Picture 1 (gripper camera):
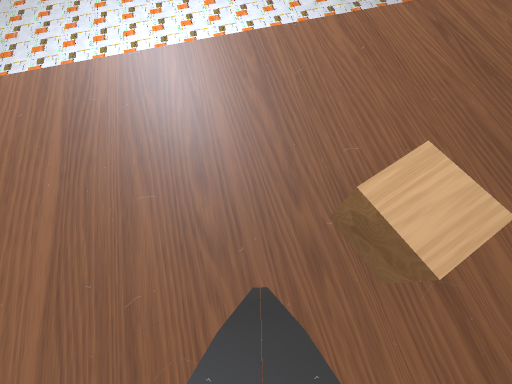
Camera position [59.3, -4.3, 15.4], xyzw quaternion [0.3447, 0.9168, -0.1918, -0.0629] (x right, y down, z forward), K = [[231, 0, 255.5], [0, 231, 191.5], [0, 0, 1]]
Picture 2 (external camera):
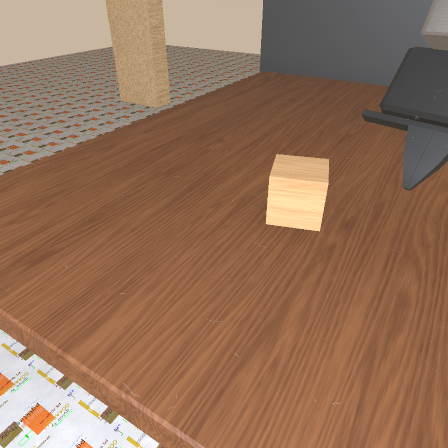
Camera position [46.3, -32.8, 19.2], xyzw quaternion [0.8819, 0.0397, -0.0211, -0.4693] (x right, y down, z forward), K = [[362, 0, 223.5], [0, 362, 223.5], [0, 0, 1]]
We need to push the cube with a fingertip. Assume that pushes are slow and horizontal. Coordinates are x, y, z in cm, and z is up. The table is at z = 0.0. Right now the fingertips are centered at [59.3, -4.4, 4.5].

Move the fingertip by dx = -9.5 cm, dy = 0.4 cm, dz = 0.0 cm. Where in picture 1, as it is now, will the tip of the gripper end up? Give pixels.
[400, 169]

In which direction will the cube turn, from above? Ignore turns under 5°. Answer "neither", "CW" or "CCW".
CW

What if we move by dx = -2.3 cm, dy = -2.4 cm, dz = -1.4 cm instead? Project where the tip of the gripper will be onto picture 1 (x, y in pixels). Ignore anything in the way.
[261, 224]
